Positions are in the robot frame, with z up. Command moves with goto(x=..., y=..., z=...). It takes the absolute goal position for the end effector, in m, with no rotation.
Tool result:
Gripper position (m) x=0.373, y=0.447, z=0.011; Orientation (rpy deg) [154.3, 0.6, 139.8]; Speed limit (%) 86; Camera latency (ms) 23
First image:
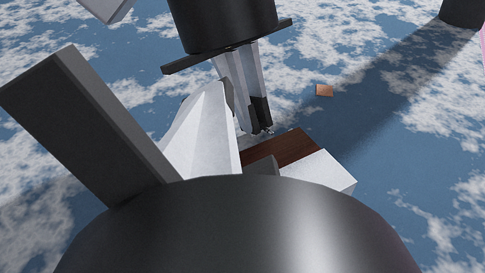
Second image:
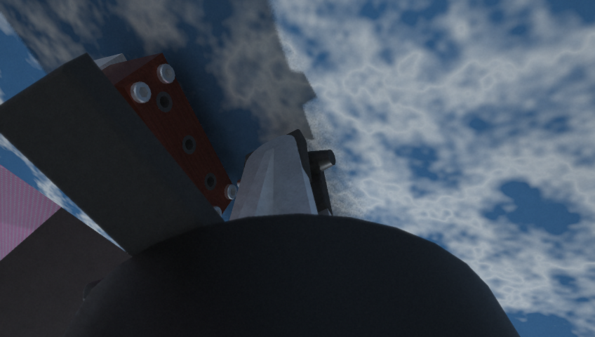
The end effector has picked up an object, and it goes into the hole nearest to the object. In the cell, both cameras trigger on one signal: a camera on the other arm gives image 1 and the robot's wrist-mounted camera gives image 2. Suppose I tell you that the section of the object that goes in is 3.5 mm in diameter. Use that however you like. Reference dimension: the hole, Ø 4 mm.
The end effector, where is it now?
x=0.373, y=0.447, z=0.011
